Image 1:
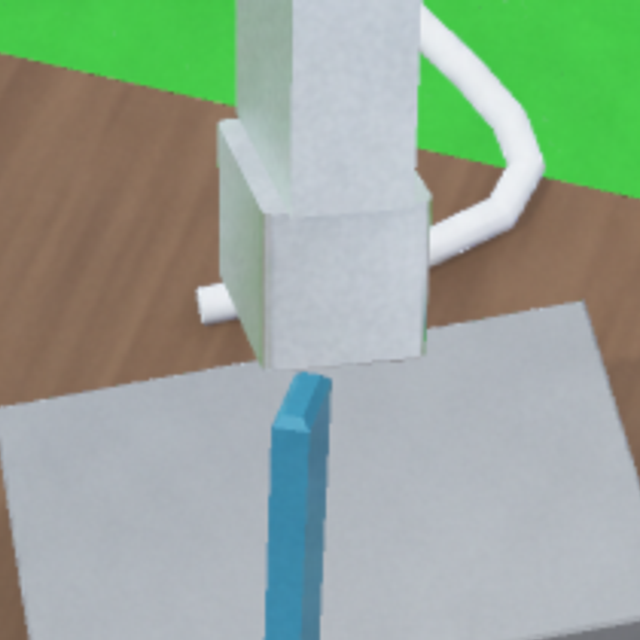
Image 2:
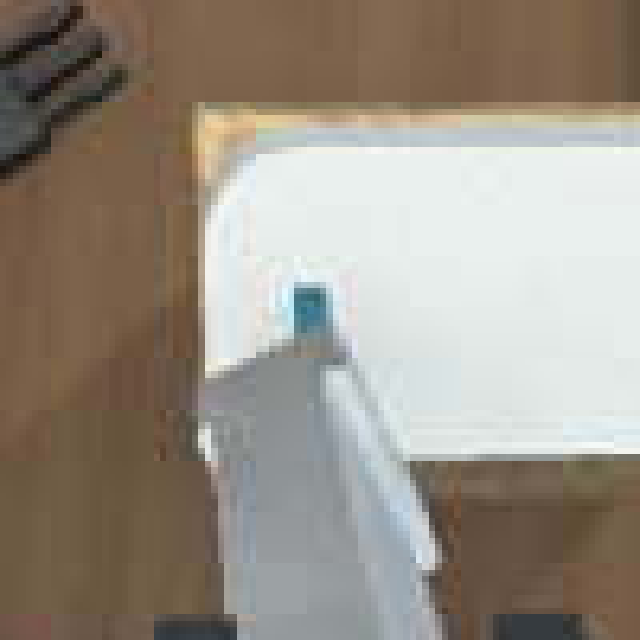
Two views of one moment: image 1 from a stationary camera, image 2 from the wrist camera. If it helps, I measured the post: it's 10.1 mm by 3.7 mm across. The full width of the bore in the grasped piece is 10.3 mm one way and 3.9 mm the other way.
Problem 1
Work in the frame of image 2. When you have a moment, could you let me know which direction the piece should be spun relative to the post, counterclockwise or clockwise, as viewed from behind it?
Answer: Clockwise

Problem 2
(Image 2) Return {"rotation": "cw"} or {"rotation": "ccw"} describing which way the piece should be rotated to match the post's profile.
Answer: {"rotation": "cw"}

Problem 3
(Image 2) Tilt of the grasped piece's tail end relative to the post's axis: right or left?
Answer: right

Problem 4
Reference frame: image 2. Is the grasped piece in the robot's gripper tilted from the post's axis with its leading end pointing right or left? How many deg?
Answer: left, 1.7°

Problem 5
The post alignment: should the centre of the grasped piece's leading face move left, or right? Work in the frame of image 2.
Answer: right

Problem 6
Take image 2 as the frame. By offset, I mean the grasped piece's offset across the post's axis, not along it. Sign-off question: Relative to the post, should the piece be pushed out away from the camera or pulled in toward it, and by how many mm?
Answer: Out away from the camera, 1.8 mm

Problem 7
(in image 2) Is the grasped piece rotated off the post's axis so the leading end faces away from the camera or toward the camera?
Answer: toward

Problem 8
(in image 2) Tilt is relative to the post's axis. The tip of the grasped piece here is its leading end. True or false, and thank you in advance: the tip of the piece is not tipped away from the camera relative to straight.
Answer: True
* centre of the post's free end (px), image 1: [302, 394]
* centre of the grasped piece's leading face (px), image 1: [319, 314]
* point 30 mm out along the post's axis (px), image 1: [314, 96]
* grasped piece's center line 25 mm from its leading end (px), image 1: [323, 50]
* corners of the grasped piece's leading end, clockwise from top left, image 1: [217, 272], [371, 258], [428, 359], [263, 375]
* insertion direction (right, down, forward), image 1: [-0.02, 0.79, 0.62]
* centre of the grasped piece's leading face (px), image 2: [310, 447]
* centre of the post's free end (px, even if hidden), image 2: [324, 436]
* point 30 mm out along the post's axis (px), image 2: [334, 528]
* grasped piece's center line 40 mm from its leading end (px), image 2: [340, 602]
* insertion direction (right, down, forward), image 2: [-0.06, -0.30, 0.95]
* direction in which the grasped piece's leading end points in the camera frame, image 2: [-0.10, -0.34, 0.94]
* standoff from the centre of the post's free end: 9.6 mm
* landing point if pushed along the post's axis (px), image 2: [307, 421]
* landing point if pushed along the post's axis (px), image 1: [315, 405]
